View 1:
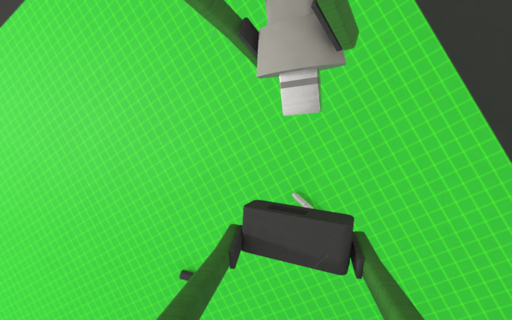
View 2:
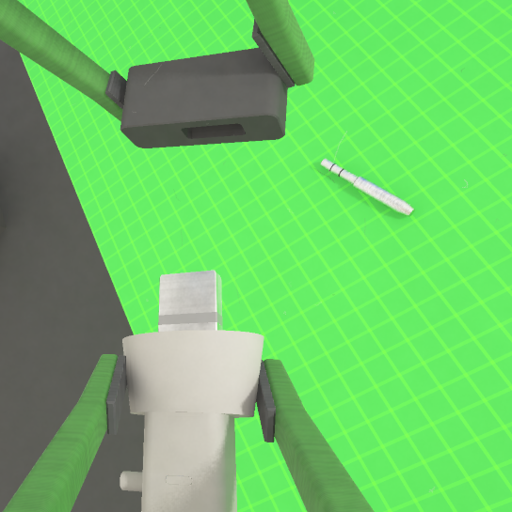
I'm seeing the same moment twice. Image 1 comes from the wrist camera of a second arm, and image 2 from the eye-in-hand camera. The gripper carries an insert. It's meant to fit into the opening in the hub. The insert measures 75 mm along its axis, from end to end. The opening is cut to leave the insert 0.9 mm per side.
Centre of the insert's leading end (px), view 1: (302, 113)
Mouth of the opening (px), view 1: (287, 209)
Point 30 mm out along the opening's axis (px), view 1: (292, 144)
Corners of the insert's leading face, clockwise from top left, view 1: (283, 115), (287, 115), (321, 111), (319, 112)
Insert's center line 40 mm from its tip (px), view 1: (294, 19)
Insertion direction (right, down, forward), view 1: [-0.06, 0.99, 0.12]
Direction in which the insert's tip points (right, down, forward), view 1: [0.11, 0.98, 0.16]
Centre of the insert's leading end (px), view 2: (190, 275)
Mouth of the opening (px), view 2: (213, 131)
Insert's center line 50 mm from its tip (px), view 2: (189, 465)
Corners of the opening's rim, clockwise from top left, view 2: (179, 128), (240, 123), (246, 134), (188, 139)
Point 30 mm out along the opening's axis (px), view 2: (203, 226)
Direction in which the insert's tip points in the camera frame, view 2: [0.05, -0.92, 0.39]
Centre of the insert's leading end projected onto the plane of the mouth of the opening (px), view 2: (204, 134)
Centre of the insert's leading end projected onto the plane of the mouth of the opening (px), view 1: (295, 209)
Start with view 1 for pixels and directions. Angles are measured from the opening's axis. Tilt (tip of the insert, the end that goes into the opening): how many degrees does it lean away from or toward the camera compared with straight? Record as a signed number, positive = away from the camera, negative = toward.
4°
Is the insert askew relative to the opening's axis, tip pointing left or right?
Right
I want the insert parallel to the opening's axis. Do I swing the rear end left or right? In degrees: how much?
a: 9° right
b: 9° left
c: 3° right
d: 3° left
a
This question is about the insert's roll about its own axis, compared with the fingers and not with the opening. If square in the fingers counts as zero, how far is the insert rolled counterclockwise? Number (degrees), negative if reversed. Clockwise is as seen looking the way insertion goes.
+18
